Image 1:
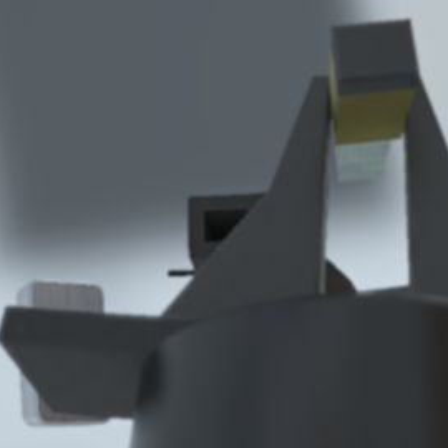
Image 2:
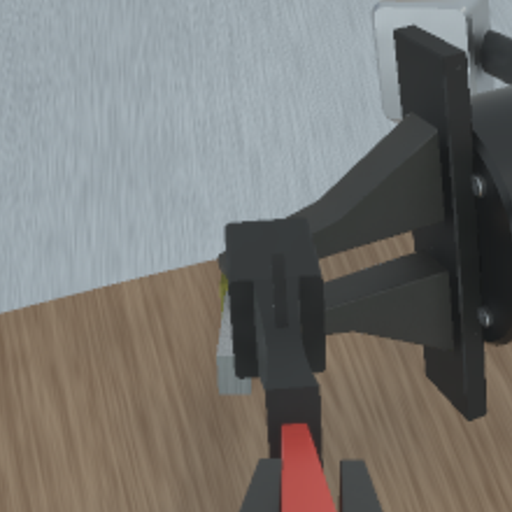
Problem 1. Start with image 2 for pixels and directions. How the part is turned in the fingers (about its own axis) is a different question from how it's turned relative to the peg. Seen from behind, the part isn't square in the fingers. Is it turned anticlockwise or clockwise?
anticlockwise

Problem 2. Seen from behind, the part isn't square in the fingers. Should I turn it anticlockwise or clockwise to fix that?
clockwise

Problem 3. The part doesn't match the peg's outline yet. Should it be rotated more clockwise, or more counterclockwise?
It should be rotated more clockwise.

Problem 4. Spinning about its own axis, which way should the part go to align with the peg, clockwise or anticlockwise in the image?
It should go clockwise.

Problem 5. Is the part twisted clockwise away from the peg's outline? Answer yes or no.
No

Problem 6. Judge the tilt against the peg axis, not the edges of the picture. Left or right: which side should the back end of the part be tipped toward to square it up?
Left

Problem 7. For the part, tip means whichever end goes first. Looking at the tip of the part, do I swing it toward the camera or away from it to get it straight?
Toward

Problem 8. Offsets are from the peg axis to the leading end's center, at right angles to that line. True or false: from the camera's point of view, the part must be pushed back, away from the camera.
True

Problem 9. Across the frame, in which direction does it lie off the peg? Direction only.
right
